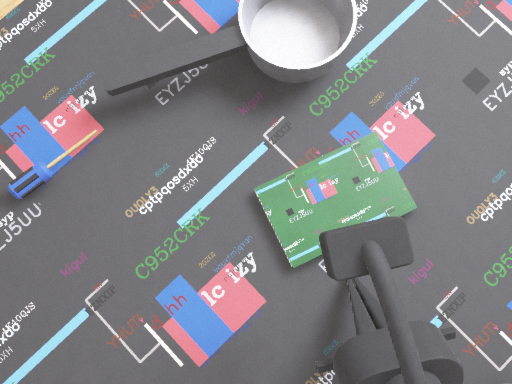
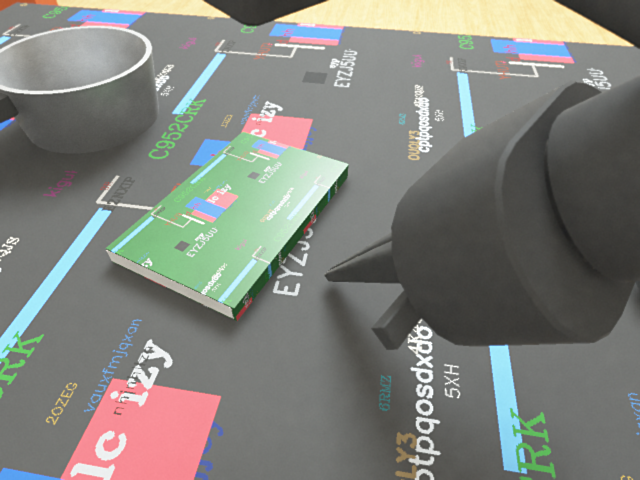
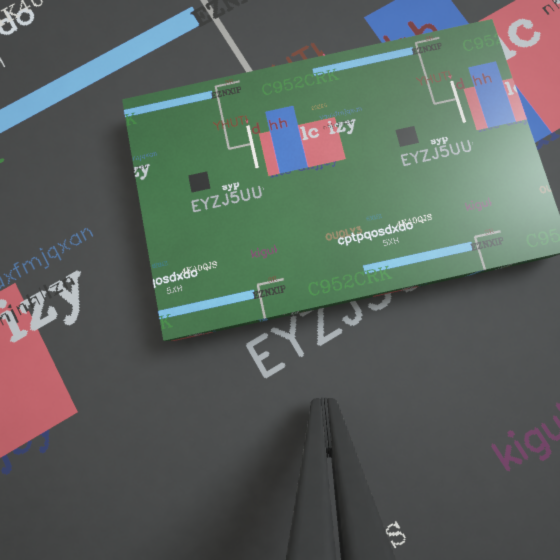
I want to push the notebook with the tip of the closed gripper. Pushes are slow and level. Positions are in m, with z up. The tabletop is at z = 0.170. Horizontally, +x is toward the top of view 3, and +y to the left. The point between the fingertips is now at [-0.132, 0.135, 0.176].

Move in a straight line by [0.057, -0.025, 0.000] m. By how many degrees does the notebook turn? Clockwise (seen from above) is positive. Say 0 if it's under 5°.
-15

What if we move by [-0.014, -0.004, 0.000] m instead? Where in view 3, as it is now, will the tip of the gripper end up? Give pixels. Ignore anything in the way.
[337, 446]

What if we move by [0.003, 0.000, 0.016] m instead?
[327, 399]

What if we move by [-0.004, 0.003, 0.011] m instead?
[316, 422]
